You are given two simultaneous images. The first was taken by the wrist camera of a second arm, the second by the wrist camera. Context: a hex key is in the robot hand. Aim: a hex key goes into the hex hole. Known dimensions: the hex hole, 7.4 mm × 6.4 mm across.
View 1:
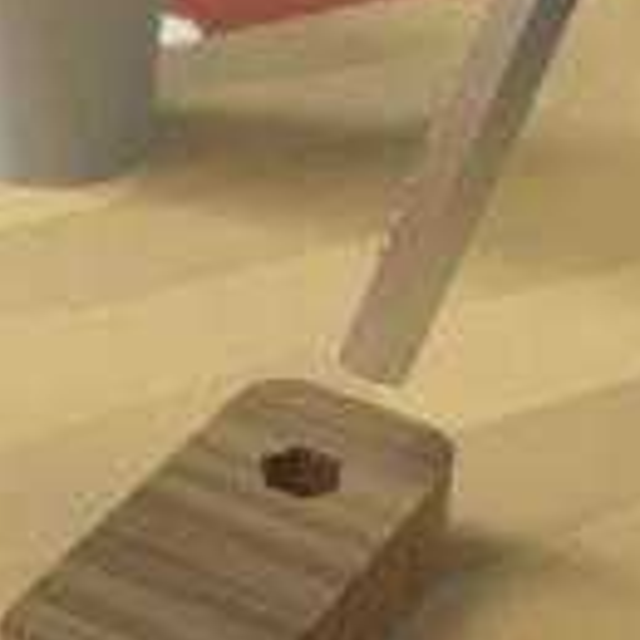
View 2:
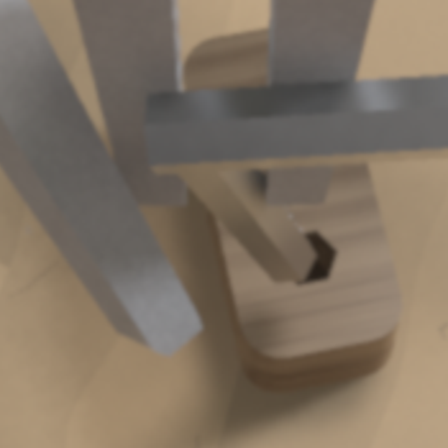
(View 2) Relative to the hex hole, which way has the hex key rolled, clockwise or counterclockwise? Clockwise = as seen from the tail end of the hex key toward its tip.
Clockwise
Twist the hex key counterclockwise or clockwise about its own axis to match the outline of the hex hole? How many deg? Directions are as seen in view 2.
Counterclockwise, 12°
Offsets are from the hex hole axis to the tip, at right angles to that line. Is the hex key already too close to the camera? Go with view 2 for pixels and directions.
Yes
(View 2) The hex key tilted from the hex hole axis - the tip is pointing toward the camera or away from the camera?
Away
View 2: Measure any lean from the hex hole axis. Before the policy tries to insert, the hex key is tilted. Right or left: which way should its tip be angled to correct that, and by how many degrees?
Left, 8 degrees
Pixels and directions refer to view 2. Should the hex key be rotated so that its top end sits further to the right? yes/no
yes
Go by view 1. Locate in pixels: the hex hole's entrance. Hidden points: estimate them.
(302, 472)
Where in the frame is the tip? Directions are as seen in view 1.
(371, 367)
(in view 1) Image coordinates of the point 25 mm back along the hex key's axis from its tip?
(499, 76)
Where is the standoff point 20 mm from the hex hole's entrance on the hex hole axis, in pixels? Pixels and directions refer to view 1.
(321, 252)
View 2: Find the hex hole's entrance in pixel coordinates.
(307, 257)
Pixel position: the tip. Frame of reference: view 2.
(288, 257)
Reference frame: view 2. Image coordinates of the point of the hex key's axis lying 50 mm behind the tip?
(215, 161)
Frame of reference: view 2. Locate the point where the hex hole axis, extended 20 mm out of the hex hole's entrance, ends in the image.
(315, 178)
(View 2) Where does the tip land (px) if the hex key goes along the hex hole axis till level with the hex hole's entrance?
(286, 290)
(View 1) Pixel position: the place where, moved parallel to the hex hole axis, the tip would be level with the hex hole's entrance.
(361, 464)
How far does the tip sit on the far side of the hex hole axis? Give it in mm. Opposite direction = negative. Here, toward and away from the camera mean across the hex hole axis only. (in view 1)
1.8
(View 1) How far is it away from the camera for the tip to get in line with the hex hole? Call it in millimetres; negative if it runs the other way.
-1.8
